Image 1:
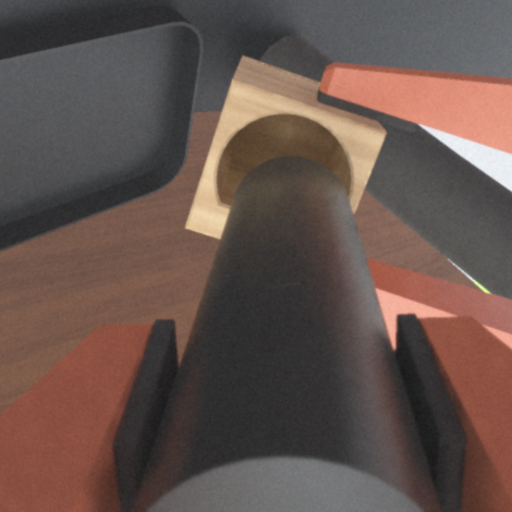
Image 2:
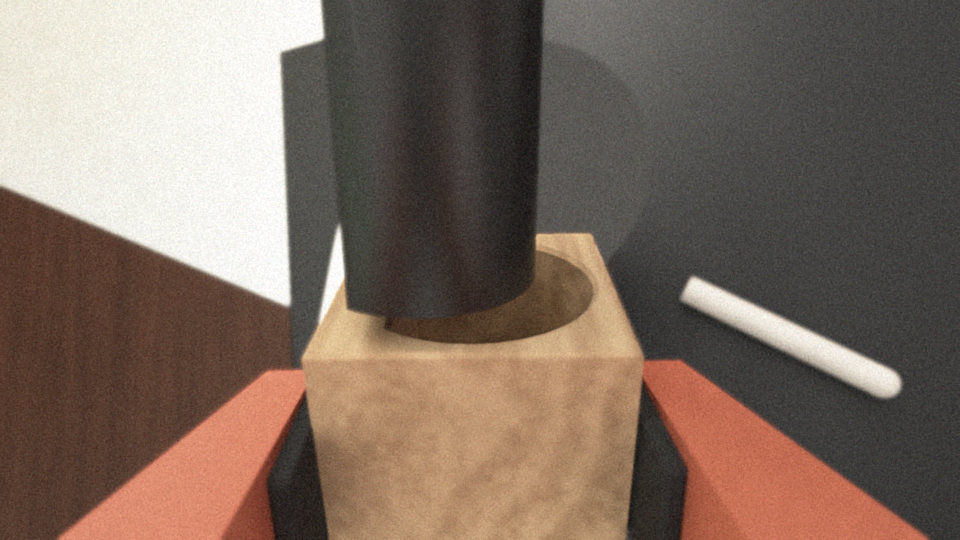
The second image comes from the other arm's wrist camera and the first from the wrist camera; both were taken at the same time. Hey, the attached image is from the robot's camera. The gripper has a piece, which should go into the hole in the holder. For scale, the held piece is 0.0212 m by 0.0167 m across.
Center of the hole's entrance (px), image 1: (283, 181)
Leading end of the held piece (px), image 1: (291, 214)
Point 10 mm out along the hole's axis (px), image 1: (284, 197)
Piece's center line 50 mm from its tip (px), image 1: (289, 345)
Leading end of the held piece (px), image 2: (425, 271)
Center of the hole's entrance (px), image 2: (474, 281)
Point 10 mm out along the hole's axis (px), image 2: (472, 188)
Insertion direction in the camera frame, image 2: [0.02, 0.91, 0.40]
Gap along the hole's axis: 2.6 mm
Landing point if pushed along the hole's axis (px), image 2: (427, 295)
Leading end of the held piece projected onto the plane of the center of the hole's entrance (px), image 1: (290, 210)

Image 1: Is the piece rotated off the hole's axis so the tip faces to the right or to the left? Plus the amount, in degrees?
Right, 1.7°

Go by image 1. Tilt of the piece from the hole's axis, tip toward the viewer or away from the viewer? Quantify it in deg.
Away, 1.8°

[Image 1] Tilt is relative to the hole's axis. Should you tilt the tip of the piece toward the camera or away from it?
toward

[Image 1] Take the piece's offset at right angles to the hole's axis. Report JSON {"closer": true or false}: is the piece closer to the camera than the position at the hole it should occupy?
{"closer": false}

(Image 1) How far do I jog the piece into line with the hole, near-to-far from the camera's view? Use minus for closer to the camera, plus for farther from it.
-5.5 mm

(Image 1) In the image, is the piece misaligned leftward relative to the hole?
No

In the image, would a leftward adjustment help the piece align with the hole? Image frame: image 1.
Yes

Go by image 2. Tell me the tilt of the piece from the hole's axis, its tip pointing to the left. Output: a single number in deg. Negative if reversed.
+1.1
